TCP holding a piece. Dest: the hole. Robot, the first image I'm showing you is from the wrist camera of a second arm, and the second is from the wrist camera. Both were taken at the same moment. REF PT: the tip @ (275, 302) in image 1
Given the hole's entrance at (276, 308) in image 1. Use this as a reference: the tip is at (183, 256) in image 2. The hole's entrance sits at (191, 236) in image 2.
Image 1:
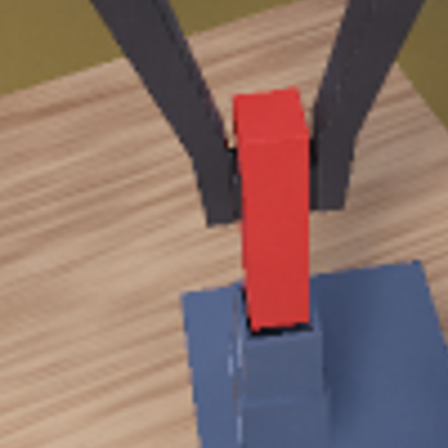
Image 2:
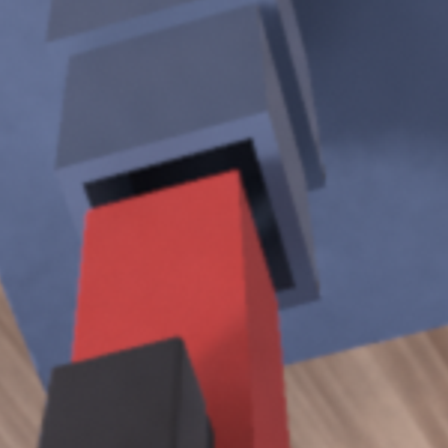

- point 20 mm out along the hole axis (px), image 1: (274, 262)
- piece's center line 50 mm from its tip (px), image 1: (271, 175)
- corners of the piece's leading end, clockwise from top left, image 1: (244, 283), (298, 276), (308, 322), (252, 330)
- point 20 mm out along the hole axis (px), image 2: (192, 346)
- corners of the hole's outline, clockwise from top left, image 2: (82, 183), (252, 137), (295, 287), (134, 328)
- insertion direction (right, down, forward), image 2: [0.00, -0.58, 0.81]
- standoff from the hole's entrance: 3.7 mm
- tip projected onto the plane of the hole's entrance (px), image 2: (183, 237)
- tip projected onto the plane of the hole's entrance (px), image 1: (276, 310)
